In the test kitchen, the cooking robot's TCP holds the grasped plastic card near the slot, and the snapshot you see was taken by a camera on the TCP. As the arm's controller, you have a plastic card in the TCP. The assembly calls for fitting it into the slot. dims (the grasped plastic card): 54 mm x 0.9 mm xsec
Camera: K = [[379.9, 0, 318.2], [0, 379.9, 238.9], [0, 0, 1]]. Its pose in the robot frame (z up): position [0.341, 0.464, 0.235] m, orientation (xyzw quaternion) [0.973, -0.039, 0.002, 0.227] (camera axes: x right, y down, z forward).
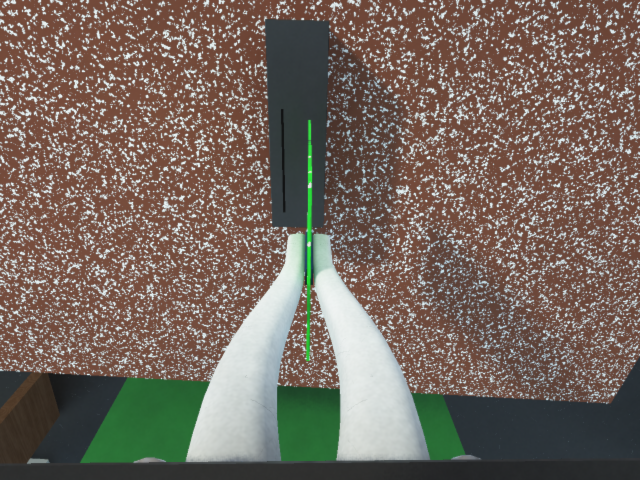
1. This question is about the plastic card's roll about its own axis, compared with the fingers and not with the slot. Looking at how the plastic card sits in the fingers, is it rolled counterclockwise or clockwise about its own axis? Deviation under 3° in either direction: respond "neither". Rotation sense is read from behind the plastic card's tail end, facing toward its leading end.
neither
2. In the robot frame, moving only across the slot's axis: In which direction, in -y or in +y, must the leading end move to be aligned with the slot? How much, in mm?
1.9 mm +y
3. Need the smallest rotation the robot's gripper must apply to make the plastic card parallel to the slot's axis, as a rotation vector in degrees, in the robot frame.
[0, 0, 0]
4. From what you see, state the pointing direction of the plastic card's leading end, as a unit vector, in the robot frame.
[0.00, 0.00, -1.00]
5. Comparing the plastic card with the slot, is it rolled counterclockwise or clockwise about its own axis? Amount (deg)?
0°
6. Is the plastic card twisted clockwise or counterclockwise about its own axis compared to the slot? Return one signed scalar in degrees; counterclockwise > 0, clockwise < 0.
0
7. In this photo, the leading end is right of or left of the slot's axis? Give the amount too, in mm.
13.4 mm right
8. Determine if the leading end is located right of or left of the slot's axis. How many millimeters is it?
13.4 mm right
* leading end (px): [309, 180]
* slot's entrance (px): [283, 164]
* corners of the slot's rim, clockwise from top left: [280, 111], [283, 111], [285, 210], [283, 210]
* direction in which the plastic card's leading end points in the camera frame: [-0.02, -0.44, 0.90]
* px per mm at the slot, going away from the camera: 1.9
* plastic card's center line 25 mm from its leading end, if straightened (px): [308, 199]
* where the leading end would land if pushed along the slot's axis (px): [309, 165]
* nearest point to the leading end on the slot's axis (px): [279, 178]
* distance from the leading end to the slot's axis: 13.4 mm
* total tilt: 0°
